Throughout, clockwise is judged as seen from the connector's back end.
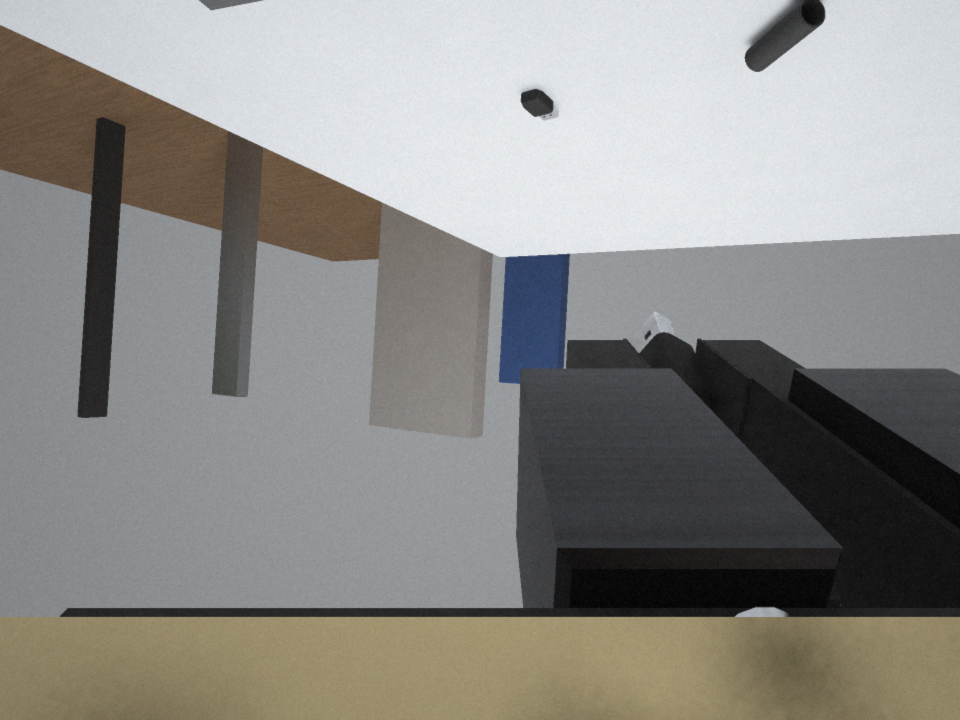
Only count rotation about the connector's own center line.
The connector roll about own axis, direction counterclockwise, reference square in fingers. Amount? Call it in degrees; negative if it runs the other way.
-28

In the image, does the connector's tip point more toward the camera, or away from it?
Away
